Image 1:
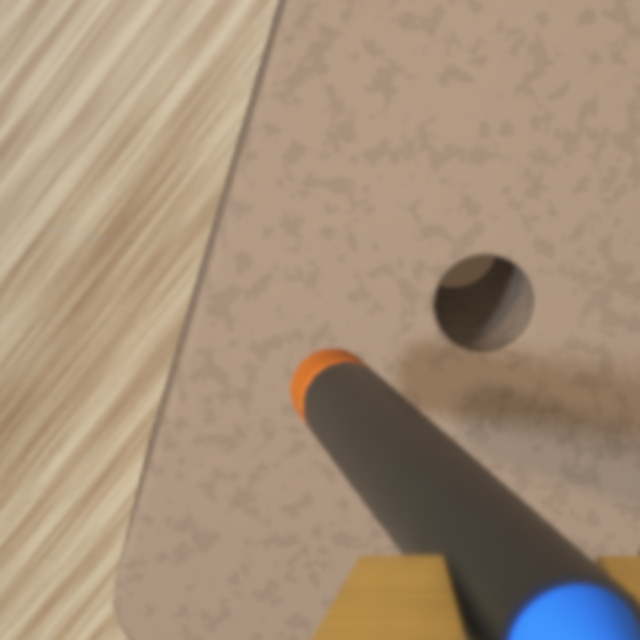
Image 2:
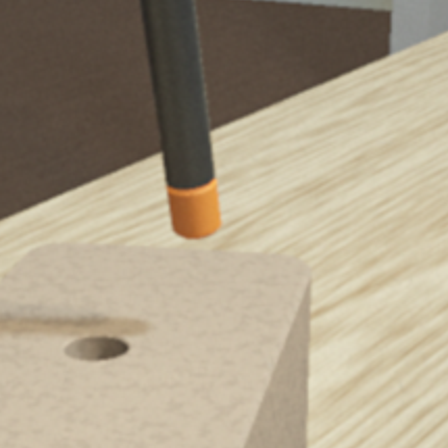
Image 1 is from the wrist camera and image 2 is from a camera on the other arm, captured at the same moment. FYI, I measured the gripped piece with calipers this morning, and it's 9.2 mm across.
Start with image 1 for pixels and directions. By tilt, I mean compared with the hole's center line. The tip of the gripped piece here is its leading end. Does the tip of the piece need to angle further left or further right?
Further right

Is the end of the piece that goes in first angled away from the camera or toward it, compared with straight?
away

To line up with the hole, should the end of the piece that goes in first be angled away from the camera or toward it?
toward

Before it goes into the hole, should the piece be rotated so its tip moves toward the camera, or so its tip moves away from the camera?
It should be rotated so its tip moves toward the camera.

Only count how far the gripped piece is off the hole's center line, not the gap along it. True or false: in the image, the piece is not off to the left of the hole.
False
